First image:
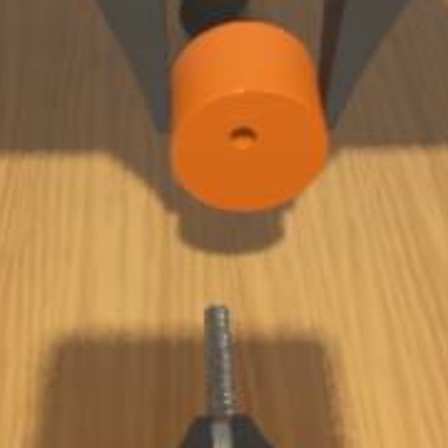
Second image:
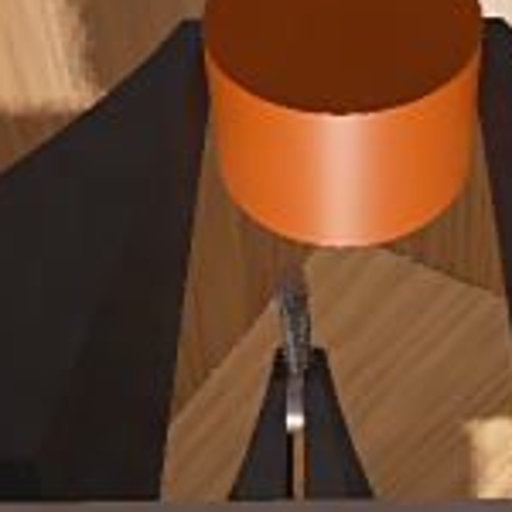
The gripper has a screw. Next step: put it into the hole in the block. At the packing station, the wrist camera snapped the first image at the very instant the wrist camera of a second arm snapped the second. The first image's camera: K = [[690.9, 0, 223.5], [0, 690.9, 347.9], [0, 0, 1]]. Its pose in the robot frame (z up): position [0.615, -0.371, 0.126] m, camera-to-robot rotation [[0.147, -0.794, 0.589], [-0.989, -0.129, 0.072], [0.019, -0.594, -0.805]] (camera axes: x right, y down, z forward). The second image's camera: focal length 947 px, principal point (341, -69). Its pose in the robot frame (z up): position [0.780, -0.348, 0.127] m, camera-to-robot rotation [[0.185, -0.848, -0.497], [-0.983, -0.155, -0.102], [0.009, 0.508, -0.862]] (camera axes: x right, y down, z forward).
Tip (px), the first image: (216, 310)
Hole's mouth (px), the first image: (242, 138)
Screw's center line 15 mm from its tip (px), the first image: (220, 399)
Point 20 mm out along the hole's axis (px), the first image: (251, 229)
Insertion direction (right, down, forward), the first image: [-0.05, -0.85, 0.53]
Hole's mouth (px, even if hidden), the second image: (331, 170)
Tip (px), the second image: (292, 277)
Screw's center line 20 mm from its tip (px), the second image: (298, 358)
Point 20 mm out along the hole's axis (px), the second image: (335, 286)
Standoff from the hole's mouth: 29.3 mm
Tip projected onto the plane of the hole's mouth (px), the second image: (280, 115)
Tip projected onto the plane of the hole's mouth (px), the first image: (209, 173)
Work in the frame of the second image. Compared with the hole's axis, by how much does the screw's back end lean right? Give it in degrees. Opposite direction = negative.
0
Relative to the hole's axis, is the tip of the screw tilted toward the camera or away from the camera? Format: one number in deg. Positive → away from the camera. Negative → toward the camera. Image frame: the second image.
-2
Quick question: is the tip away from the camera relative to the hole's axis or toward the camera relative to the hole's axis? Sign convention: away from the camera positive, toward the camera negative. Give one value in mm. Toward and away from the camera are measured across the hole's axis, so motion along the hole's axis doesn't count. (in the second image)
8.2
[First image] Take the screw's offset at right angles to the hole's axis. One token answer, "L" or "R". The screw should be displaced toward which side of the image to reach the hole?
R
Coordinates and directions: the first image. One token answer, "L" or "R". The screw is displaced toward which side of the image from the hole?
L
